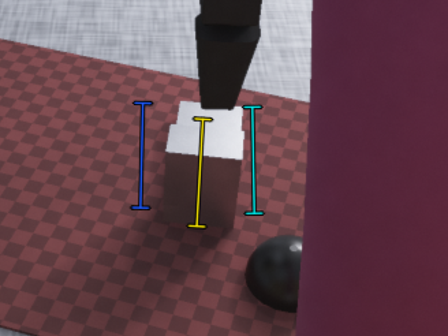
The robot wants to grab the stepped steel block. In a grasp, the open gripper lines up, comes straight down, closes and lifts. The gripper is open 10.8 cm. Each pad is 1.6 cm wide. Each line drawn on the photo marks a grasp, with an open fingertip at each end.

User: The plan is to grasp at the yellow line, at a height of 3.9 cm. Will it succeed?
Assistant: Yes.
